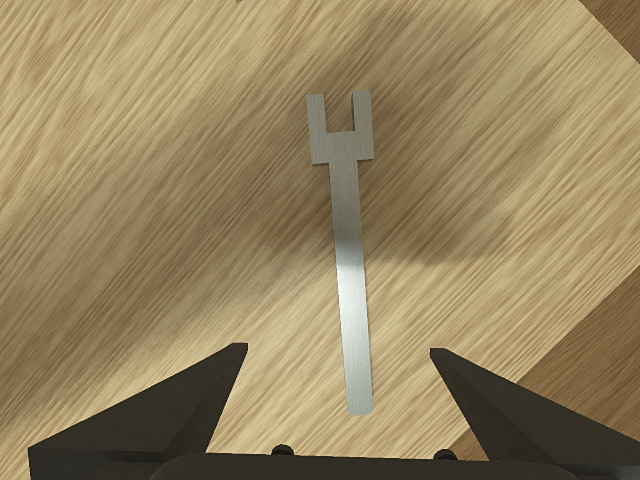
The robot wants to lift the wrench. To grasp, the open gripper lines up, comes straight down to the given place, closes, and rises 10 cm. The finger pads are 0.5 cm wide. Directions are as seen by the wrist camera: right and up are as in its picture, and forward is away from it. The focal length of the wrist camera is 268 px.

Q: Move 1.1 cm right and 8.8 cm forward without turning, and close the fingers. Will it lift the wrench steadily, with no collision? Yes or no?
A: No
